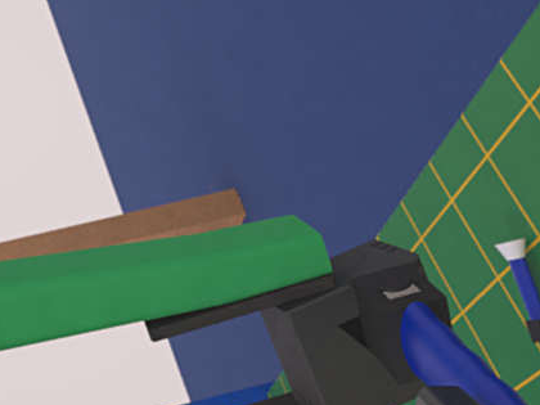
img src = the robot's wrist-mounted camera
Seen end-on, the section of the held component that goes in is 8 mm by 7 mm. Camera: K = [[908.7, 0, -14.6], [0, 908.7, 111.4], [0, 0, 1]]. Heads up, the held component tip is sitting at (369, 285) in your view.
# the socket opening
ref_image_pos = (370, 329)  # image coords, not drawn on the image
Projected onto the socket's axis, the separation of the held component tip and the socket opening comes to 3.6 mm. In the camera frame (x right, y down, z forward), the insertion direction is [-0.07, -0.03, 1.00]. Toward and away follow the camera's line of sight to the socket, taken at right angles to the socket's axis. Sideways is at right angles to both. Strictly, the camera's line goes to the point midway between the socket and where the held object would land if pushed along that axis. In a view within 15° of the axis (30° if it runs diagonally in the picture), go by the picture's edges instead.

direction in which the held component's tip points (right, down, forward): [0.00, -0.25, 0.97]
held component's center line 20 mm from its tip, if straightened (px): (436, 315)
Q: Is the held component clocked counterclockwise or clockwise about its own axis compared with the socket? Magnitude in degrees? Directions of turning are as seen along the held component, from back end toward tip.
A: clockwise, 5.3 degrees
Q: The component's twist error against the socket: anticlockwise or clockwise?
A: The twist error is clockwise.
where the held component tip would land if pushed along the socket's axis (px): (359, 280)
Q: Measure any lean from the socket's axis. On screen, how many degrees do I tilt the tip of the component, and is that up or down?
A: 13.1°, down
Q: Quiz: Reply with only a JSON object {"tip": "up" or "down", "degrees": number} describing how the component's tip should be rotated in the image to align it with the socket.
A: {"tip": "down", "degrees": 13.1}
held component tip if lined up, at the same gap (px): (381, 335)
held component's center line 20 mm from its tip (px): (425, 344)
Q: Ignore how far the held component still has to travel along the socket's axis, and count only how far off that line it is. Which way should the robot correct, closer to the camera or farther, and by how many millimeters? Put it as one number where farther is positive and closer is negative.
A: +5.7 mm
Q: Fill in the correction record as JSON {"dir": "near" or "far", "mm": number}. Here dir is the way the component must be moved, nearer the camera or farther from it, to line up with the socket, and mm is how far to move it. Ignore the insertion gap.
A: {"dir": "far", "mm": 5.7}
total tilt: 13.3 degrees
